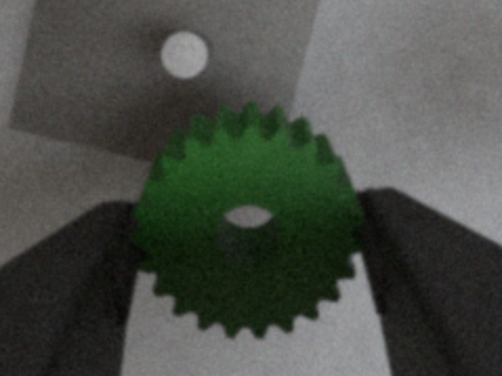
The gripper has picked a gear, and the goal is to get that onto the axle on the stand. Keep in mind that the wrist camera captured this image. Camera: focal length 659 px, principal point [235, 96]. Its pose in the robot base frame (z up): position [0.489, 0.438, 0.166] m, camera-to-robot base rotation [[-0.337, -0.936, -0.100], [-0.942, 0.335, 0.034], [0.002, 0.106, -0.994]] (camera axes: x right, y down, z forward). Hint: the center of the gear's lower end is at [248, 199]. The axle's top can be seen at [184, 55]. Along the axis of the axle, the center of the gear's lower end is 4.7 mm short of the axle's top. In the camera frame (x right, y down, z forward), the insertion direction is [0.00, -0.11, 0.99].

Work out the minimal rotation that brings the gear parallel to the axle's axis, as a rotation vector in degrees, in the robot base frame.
[4, 7, 0]
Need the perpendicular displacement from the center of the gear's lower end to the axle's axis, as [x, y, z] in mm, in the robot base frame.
[29.9, 2.3, 0.0]
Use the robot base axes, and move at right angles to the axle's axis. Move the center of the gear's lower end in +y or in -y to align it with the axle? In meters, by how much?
+y, 0.002 m
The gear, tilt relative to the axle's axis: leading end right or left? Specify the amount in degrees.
right, 1.1°
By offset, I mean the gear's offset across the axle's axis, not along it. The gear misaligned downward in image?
Yes
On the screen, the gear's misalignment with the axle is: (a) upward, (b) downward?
(b) downward
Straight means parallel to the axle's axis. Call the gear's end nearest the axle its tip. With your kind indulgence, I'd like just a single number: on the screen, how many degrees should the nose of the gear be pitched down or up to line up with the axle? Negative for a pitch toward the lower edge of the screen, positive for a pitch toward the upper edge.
-7.9°
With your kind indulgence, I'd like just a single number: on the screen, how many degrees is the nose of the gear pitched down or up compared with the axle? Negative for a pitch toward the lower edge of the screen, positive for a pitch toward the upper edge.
+7.9°
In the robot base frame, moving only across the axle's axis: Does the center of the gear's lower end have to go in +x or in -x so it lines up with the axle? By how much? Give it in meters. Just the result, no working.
+x, 0.030 m
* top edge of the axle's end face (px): [184, 32]
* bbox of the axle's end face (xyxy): [161, 32, 207, 77]
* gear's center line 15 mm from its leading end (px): [248, 234]
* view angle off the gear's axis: 22.9°
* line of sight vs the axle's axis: 5.0°
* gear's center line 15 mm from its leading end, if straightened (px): [249, 223]
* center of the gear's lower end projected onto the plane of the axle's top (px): [247, 193]
